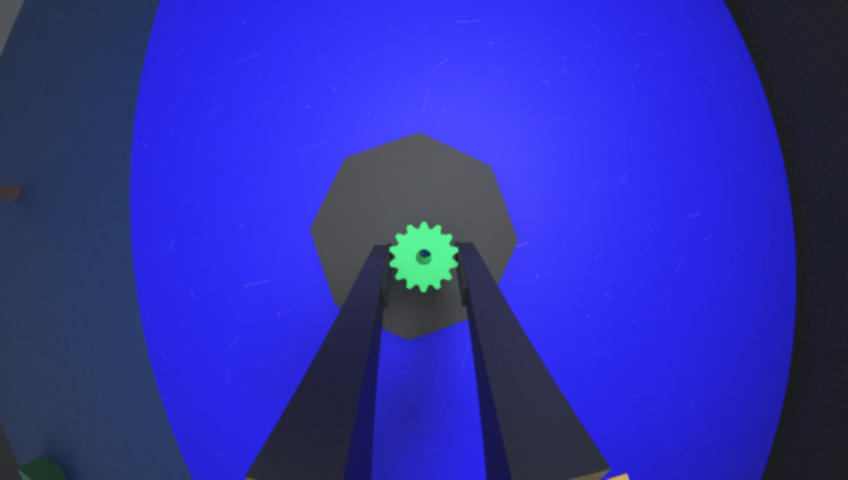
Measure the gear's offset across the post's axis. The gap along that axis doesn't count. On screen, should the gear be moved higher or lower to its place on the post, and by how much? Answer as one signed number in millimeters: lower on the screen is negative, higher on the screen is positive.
+2 mm

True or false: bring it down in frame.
False

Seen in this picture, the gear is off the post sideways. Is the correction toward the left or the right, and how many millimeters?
Toward the right, 2 mm

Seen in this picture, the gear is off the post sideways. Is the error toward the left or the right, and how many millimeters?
Toward the left, 2 mm
